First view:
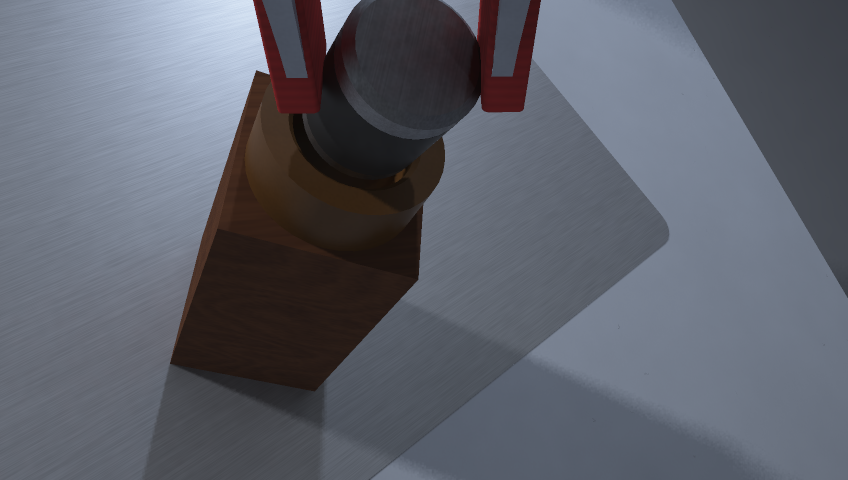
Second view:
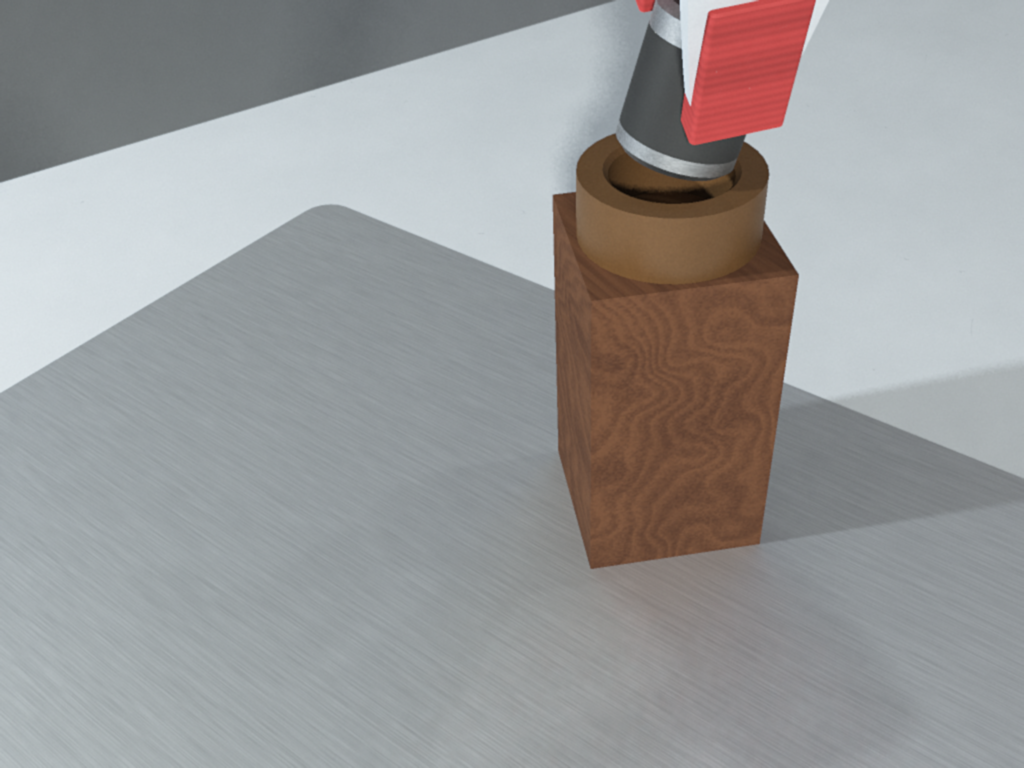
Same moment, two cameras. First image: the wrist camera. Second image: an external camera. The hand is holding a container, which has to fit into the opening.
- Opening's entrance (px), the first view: (357, 131)
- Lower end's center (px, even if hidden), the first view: (362, 122)
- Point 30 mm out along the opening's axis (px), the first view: (405, 44)
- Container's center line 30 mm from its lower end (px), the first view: (408, 65)
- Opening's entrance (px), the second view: (671, 168)
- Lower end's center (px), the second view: (672, 155)
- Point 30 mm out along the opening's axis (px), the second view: (678, 47)
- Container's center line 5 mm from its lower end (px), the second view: (679, 135)
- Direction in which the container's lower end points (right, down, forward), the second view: [-0.22, 0.78, 0.58]
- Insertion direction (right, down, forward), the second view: [0.04, 0.77, 0.64]
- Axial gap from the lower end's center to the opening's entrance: 3.6 mm
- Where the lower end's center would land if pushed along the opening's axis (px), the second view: (671, 168)
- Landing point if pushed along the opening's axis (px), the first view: (357, 131)

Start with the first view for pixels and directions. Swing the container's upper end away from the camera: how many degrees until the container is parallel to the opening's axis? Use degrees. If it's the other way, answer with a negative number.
15

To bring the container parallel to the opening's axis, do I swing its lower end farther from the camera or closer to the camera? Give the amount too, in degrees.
Closer, 15°

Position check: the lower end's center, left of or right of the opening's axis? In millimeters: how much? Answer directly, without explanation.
0.0 mm

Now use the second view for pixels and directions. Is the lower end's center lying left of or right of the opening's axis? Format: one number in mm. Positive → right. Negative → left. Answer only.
0.0

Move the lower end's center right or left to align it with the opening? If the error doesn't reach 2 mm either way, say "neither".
neither
